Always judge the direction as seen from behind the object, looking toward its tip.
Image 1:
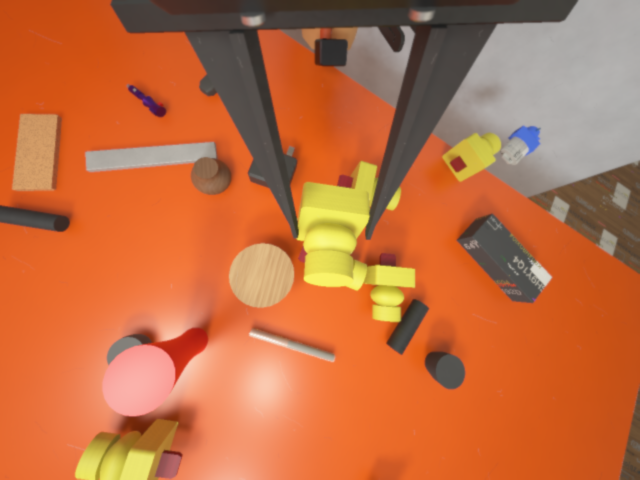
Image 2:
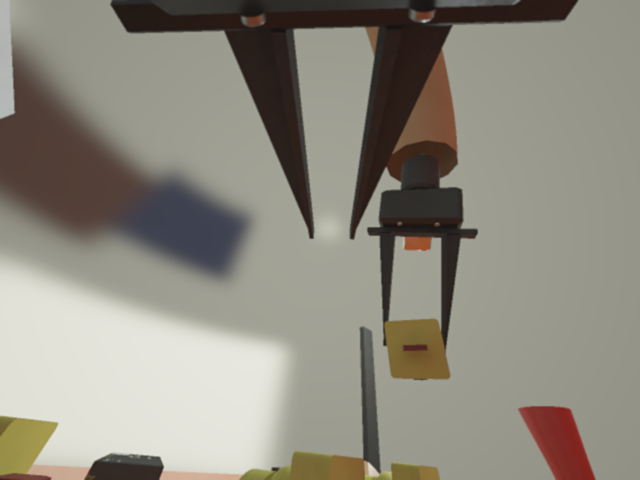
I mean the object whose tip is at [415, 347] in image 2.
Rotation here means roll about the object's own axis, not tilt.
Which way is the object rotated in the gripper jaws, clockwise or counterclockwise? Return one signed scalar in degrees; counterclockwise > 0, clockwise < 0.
-12.4
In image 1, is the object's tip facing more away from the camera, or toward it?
away
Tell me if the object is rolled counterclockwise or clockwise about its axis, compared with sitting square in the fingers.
clockwise
